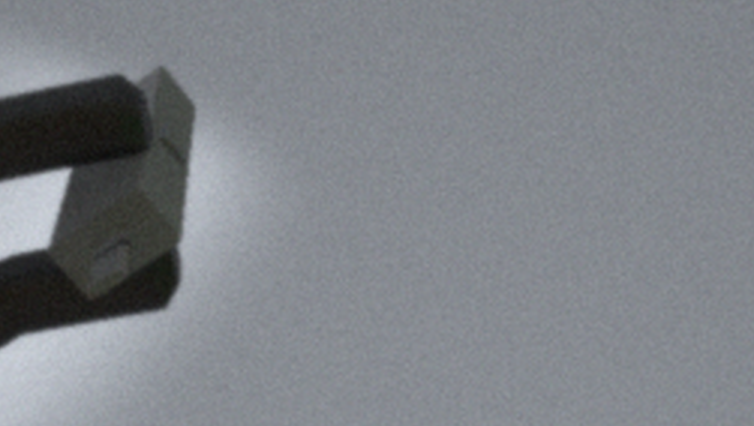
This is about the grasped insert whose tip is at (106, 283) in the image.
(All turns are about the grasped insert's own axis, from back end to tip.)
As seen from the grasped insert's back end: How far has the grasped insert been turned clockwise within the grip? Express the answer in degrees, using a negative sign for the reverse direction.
24.8
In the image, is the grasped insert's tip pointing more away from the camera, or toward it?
Toward
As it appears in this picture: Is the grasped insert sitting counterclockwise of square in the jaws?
Yes
